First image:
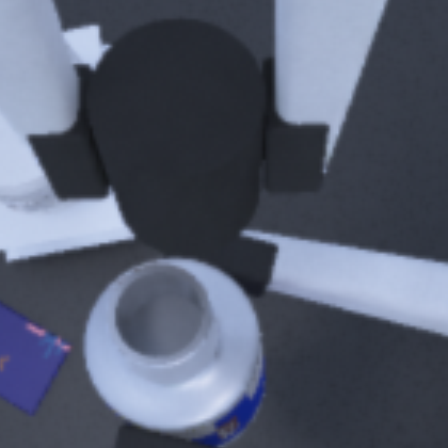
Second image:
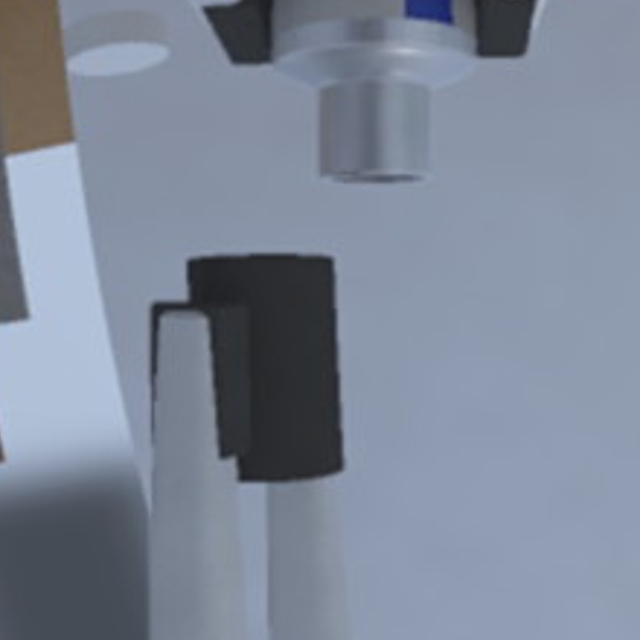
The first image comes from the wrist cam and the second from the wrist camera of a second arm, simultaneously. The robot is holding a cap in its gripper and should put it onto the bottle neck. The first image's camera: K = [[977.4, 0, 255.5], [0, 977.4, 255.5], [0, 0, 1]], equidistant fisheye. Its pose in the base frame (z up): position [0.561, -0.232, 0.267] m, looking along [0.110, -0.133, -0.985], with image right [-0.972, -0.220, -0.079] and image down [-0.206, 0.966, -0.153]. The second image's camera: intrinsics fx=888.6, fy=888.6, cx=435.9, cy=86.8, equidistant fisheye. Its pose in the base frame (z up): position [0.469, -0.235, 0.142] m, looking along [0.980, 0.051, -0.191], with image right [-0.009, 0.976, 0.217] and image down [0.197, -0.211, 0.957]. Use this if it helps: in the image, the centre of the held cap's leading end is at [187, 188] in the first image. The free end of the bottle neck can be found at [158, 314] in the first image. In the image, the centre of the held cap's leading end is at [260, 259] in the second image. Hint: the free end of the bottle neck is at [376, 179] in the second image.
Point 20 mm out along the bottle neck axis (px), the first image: [137, 269]
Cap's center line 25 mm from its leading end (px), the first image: [177, 108]
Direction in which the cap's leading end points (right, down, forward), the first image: [-0.02, 0.30, 0.95]
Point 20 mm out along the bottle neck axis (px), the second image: [379, 327]
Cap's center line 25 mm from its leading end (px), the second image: [268, 444]
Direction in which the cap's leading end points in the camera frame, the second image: [-0.05, -0.97, 0.26]
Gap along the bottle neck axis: 11 mm
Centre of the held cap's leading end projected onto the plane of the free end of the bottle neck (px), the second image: [260, 179]
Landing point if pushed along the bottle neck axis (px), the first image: [194, 217]
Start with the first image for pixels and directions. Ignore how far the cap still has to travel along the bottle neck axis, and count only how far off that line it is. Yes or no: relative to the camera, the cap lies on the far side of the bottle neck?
Yes
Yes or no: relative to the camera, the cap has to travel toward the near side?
Yes
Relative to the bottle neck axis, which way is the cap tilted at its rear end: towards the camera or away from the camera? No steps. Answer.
Towards
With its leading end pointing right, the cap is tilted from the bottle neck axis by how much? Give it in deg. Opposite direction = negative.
-2
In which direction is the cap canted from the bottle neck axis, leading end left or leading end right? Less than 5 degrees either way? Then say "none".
none
